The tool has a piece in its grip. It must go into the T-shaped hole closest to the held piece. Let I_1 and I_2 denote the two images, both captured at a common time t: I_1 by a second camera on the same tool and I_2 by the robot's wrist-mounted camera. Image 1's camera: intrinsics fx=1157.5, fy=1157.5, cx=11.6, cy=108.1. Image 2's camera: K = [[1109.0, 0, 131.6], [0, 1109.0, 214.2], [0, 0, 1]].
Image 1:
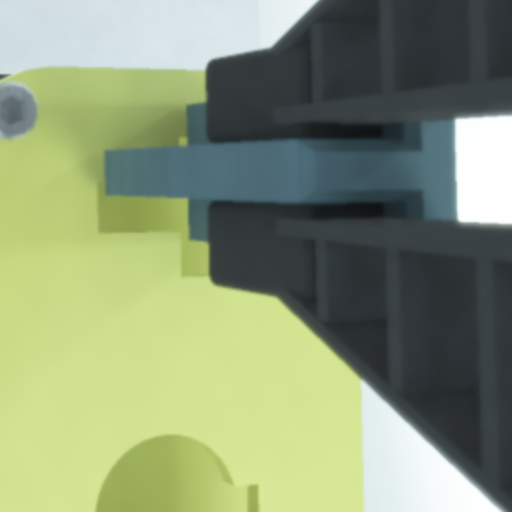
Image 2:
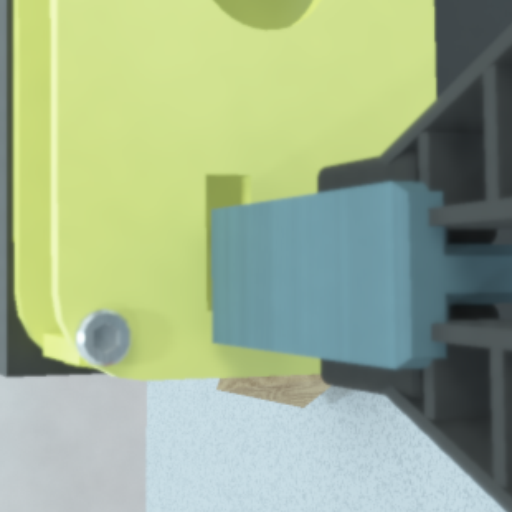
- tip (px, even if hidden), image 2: x=268, y=275
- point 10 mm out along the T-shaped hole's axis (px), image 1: x=201, y=209
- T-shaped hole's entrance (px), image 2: x=268, y=242
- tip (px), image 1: x=163, y=172
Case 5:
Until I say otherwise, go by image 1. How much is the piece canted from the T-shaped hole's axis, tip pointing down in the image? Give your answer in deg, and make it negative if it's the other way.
0
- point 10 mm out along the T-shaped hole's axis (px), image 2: x=304, y=239
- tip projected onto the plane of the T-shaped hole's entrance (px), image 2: x=268, y=275
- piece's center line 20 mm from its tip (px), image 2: x=346, y=275
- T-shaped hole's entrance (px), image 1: x=162, y=206
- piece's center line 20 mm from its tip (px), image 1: x=246, y=171
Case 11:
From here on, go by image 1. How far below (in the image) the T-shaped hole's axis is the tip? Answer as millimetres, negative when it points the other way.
-4
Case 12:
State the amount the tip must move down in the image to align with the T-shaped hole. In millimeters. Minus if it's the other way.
4
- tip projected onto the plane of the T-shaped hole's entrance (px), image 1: x=163, y=172
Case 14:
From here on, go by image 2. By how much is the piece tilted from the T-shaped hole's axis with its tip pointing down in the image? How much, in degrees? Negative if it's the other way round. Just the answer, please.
0
